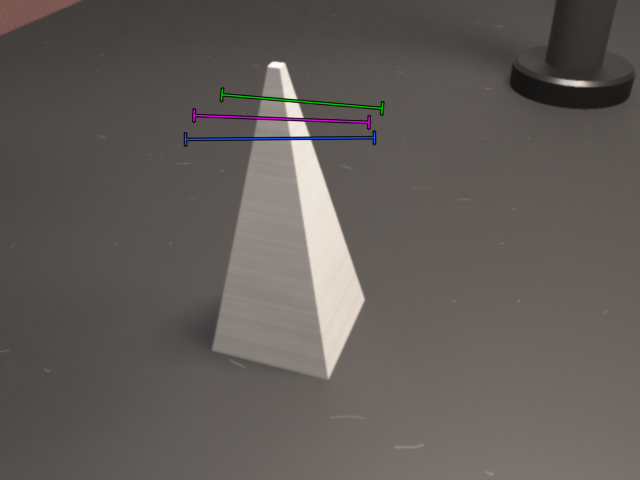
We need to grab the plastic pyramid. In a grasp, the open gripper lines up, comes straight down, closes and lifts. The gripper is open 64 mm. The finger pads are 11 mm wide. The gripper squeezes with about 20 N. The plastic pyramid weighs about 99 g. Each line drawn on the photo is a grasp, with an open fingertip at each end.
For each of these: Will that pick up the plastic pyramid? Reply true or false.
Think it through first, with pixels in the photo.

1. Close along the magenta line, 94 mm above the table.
Open fingertips: (194, 115) and (369, 122)
Way in: clear.
The fingers overlap it by 22 mm from their tips.
Width at the pads: 13 mm
Once gripped, the pads press on it about 15° from head-on.
Weight: about 99 g
Center of mass: (288, 266), 3 mm horizontally from the middle of where it's gripped
The pads can hold that.
Answer: true
